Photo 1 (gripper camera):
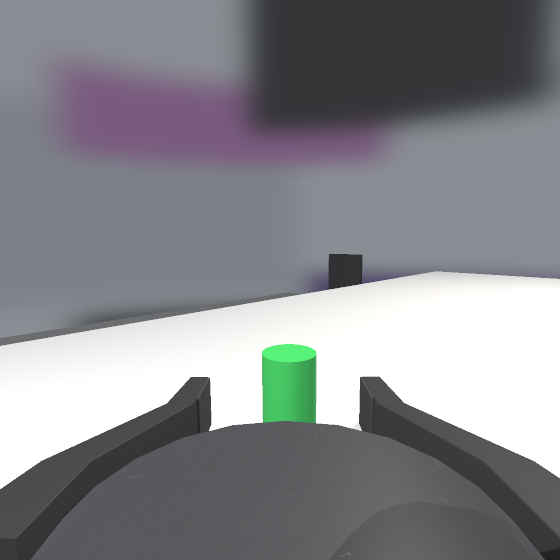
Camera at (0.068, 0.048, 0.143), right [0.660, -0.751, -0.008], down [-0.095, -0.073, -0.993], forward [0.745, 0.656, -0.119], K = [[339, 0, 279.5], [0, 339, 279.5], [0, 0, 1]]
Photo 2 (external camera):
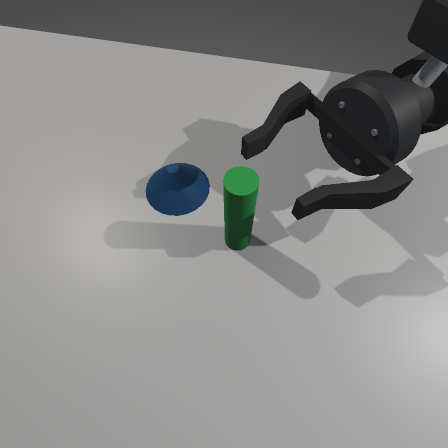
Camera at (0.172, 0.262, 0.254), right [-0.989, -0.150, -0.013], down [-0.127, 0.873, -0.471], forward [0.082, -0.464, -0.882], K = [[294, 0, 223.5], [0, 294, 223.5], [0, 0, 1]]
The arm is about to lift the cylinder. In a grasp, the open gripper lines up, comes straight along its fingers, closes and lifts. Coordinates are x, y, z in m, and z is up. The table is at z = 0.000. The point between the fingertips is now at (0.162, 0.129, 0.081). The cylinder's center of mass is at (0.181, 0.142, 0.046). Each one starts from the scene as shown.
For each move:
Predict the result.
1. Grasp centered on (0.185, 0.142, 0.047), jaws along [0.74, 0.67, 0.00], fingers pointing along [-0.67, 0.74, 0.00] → The body of the gripper hits the plastic cone on the way in.
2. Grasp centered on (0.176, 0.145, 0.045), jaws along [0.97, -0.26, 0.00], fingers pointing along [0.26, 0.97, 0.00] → It's held firmly, and lifts cleanly.
